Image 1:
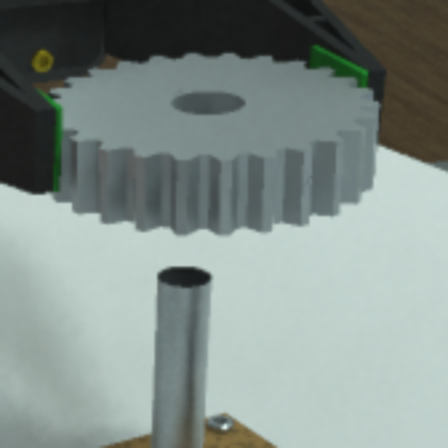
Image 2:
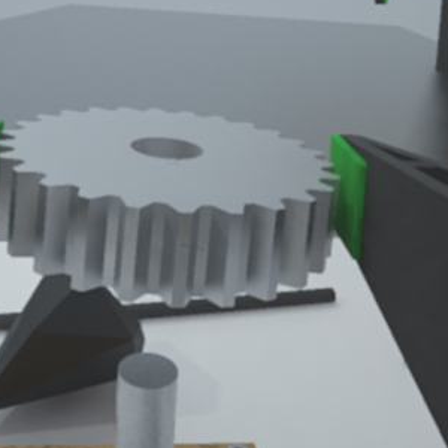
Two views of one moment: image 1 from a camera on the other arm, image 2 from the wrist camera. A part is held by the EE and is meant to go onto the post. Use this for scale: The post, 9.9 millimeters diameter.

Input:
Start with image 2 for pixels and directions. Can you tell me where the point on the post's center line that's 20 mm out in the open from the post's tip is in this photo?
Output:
(155, 251)
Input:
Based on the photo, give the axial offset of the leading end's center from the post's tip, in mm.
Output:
22
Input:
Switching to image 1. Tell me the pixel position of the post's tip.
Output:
(184, 276)
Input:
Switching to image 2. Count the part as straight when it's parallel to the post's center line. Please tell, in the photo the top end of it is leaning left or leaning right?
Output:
right
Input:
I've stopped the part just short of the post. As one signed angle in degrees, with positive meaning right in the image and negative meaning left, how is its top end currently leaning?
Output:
2°
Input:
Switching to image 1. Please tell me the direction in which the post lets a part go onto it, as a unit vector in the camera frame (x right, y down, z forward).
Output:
[0.02, 0.89, 0.45]
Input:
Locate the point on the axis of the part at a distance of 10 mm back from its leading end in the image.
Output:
(207, 118)
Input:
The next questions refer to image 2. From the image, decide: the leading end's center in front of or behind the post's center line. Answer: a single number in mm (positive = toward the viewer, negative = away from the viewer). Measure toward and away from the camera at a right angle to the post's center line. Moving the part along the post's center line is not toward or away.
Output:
-7
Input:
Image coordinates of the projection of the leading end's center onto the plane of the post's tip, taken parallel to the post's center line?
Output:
(153, 344)
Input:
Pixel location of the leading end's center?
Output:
(160, 220)
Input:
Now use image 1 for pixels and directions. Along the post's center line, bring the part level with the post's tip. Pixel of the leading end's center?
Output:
(200, 292)
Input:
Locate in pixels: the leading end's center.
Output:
(206, 173)
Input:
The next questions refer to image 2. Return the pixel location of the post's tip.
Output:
(148, 369)
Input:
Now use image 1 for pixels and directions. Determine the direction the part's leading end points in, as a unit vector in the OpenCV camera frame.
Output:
[0.05, 0.89, 0.46]
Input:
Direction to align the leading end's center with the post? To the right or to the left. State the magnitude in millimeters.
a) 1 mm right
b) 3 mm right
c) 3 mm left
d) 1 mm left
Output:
c
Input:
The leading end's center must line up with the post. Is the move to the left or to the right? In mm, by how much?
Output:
3 mm left
